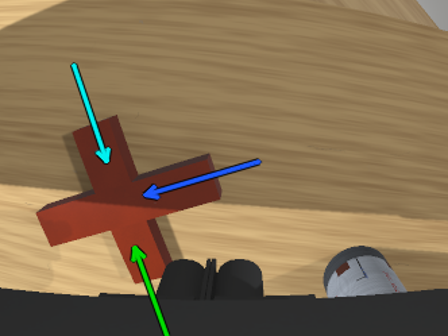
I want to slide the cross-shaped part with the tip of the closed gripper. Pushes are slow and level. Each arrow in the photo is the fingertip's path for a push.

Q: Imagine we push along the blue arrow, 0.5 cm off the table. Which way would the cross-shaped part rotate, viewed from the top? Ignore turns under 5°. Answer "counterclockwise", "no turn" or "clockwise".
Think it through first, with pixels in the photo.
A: The push goes from (258, 161) to (145, 194).
In the photo, it goes mostly left.
The center of mass is at (124, 202).
The push's line passes through the center of mass.
Pushing left, through the center of mass, slides it with almost no turn.
Answer: no turn
